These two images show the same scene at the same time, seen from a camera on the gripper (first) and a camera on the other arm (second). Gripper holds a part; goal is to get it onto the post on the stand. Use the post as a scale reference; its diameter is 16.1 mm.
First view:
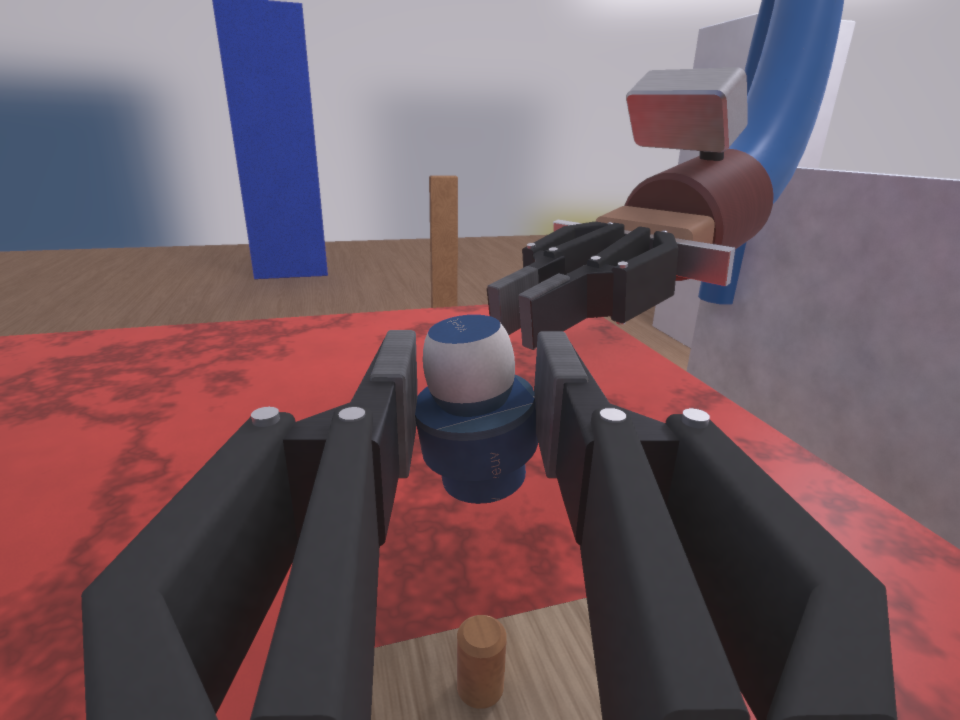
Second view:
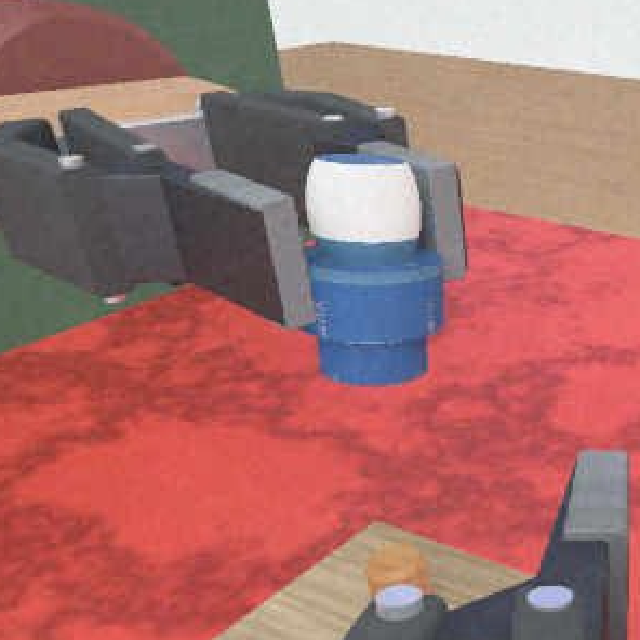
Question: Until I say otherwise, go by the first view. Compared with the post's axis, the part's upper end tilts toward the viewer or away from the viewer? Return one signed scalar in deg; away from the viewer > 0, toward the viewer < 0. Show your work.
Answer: Bottom at (484, 475)
30 mm back along its center line: (471, 384)
If it were straight, that would be at (486, 381)
The difference has a component of 2.7 px toward the viewer
At about 1.64 px/mm, that's 2.7 / 1.64 = 1.6 mm
Its upper end leans asin(1.6 / 30) = 3° that way, so its bottom points away from the viewer
Answer: -3
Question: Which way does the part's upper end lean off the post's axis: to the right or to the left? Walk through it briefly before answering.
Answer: Bottom at (484, 475)
30 mm back along its center line: (471, 384)
If it were straight, that would be at (486, 381)
The difference has a component of 14.6 px to the left
At about 3.78 px/mm, that's 14.6 / 3.78 = 3.9 mm
Its upper end leans asin(3.9 / 30) = 7° that way, so its bottom points to the right
Answer: left
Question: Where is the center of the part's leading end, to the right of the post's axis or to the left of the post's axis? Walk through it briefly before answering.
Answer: Bottom at (484, 475), post at (481, 631)
Gap along the axis ≈ 56.9 mm
Pushed straight on, it lands at (480, 619)
Its miss has a component of 2.2 px to the left
Scale that way ≈ 3.07 px/mm
Offset = 2.2 / 3.07 = 0.7 mm
Answer: left
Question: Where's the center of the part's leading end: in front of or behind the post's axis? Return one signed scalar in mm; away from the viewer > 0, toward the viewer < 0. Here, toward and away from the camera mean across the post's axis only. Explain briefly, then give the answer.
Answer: The first view: bottom at (484, 475), post at (481, 631)
The second view: bottom at (374, 369), post at (394, 556)
Let g be the gap along the axis, d the offset away from the first view's camera, and s the offset to the right in the first view
s ≈ -0.7 mm
In the first view it looks 39.8 mm out along the axis: 0.64 g + 0.77 d = 39.8
In the second view it looks 43.9 mm out along the axis: 0.81 g - 0.52 d - 0.26 s = 43.9
Solving: g = 56.8 mm, d = 4.5 mm
Answer: 4.5
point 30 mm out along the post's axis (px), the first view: (484, 559)
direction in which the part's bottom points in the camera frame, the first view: [0.11, 0.89, 0.44]
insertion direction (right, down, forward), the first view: [-0.02, 0.92, 0.39]
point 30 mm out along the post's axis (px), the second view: (378, 461)
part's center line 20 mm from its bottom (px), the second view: (369, 283)
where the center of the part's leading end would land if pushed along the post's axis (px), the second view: (406, 563)
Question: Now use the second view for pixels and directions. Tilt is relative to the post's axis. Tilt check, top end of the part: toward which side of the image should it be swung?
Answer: Left
